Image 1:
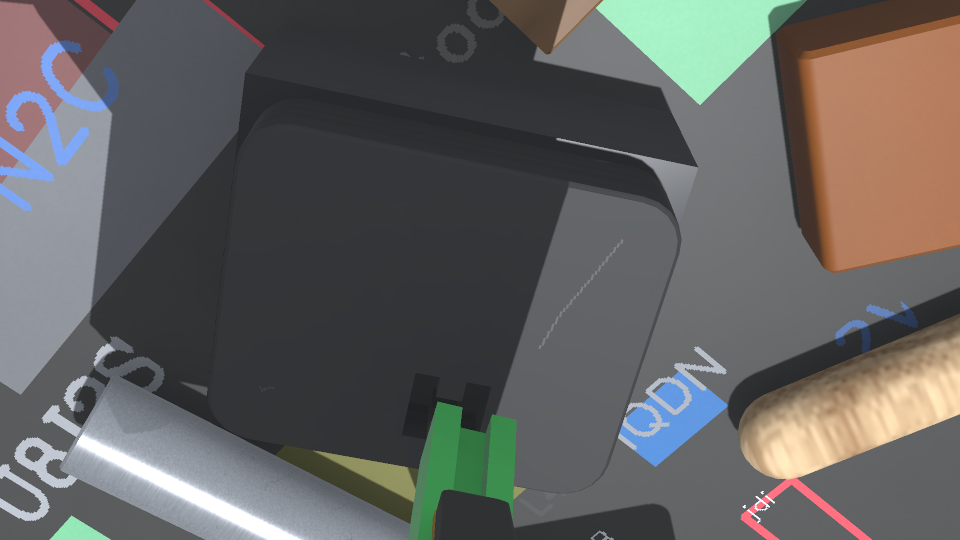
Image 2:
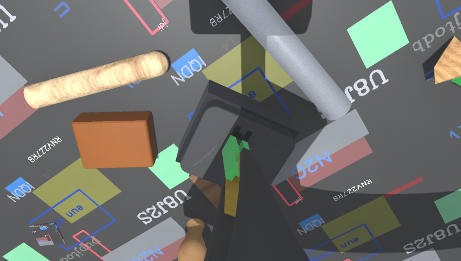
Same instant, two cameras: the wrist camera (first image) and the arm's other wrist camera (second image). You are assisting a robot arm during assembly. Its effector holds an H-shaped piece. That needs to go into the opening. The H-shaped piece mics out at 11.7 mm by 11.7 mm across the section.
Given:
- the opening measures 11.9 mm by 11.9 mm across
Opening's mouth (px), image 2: [240, 136]
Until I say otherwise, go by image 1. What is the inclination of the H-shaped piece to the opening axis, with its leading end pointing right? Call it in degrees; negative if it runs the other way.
3
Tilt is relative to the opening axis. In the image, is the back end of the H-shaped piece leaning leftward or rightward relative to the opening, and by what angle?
Leftward, 3°
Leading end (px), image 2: [234, 146]
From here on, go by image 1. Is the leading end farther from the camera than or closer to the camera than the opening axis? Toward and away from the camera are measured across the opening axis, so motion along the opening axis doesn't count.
Closer
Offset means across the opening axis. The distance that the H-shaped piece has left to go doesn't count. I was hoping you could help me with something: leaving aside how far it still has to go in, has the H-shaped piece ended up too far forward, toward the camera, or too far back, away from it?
forward
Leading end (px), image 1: [467, 441]
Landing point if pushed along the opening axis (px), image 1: [468, 400]
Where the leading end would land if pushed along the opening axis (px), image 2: [234, 138]
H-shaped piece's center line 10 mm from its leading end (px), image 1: [462, 488]
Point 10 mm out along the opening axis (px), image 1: [443, 449]
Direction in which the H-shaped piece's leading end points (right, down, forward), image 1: [0.06, -0.51, 0.86]
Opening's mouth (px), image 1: [445, 411]
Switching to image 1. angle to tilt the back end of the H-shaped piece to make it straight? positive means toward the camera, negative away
+4°
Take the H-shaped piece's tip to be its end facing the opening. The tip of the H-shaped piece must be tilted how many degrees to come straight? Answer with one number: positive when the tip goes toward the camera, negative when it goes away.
-4°
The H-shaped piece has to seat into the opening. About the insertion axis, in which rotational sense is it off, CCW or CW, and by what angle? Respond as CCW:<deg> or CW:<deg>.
CW:2
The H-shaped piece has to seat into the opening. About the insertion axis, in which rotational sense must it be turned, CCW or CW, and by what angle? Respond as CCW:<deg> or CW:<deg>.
CCW:2
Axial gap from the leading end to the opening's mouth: 11 mm
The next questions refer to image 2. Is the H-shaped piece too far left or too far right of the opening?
left
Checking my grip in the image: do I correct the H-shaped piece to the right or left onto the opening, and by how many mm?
Right, 4 mm
